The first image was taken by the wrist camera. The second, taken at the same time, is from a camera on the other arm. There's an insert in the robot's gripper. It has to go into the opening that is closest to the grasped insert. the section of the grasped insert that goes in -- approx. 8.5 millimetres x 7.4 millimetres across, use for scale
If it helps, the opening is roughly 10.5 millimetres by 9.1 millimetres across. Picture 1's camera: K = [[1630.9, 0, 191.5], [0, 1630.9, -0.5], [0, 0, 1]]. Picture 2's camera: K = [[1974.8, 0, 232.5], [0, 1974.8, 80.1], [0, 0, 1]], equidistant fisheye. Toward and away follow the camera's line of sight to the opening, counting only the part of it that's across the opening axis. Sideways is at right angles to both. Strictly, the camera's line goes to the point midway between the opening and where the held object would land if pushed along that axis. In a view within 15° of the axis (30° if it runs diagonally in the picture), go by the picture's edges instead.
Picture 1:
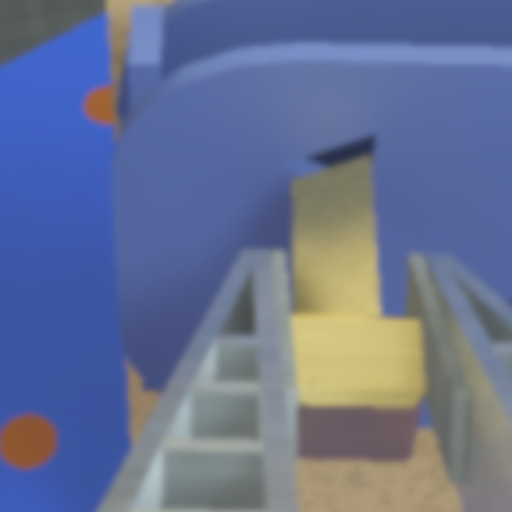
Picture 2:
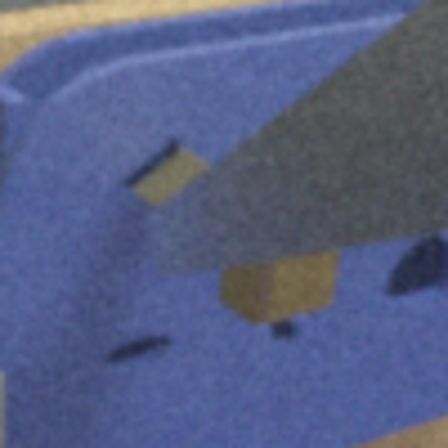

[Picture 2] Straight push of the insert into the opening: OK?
Yes. It's lined up and straight, so slide it straight in.
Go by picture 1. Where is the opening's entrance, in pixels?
(341, 167)
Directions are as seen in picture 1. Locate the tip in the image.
(342, 181)
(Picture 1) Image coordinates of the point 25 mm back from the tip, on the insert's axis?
(351, 408)
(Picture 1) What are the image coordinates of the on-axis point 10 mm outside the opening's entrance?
(344, 250)
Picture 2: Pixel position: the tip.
(164, 182)
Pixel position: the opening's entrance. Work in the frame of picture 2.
(156, 177)
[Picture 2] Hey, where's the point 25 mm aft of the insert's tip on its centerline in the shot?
(292, 266)
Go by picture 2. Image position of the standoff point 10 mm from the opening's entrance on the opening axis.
(204, 209)
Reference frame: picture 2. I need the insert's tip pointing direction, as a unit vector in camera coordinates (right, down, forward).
[-0.60, -0.34, 0.72]
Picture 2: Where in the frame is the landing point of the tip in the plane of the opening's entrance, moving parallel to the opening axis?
(156, 177)
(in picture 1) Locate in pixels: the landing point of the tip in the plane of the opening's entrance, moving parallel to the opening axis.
(341, 166)
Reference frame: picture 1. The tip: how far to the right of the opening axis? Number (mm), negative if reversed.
0
